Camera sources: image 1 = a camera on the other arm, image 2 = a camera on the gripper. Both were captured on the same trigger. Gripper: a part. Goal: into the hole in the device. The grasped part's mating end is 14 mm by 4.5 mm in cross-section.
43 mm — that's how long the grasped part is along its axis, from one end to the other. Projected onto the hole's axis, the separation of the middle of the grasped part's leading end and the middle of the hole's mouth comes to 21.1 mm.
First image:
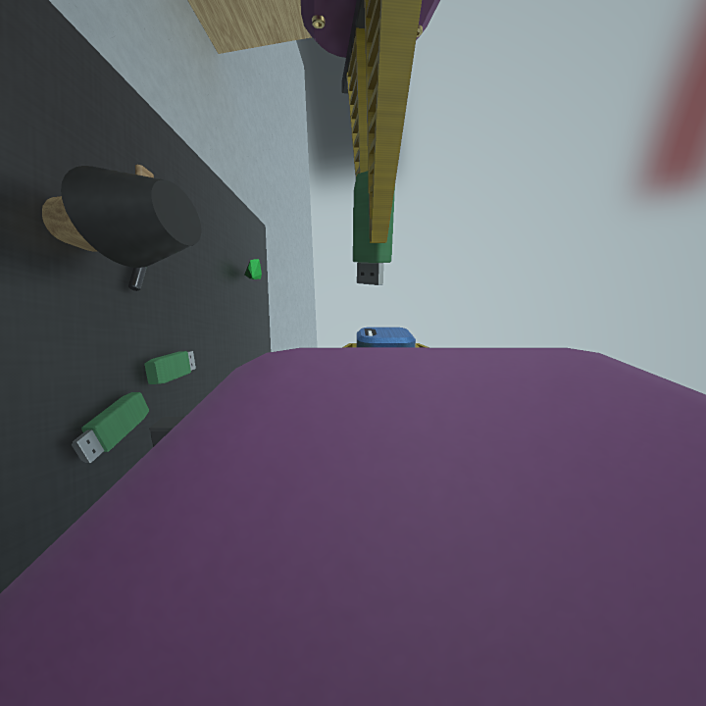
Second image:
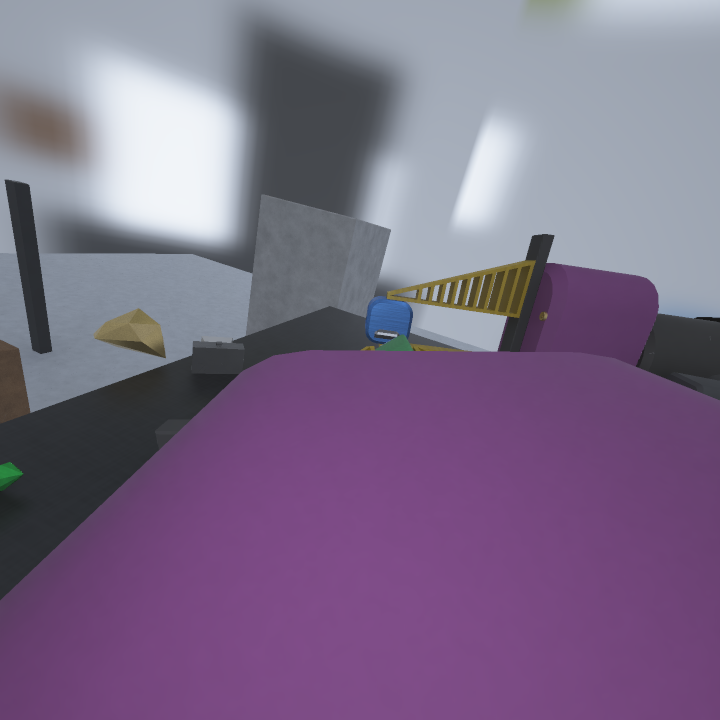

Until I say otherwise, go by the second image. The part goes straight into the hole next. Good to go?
Not yet. Roll the part 39 degrees clockwise, as seen from its tail end. Then slide it straight in.
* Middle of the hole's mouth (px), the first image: (370, 332)
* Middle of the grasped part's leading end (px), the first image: (370, 284)
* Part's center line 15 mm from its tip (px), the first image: (372, 247)
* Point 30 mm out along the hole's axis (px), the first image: (371, 262)
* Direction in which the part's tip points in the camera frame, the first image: [-0.01, 0.96, 0.28]
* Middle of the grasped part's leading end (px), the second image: (390, 344)
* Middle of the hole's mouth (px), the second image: (387, 334)
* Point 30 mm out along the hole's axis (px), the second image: (392, 349)
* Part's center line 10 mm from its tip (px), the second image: (392, 349)
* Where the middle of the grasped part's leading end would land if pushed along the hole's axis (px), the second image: (387, 335)
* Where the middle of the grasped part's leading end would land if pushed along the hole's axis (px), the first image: (370, 332)
